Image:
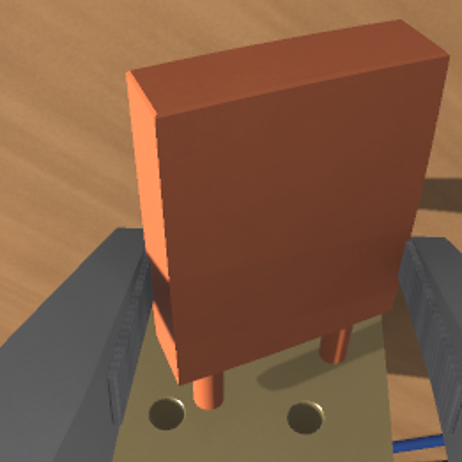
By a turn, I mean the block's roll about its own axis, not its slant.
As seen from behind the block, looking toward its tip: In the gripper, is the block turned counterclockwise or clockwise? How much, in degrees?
Counterclockwise, 25.7°
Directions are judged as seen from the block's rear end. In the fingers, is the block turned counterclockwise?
Yes
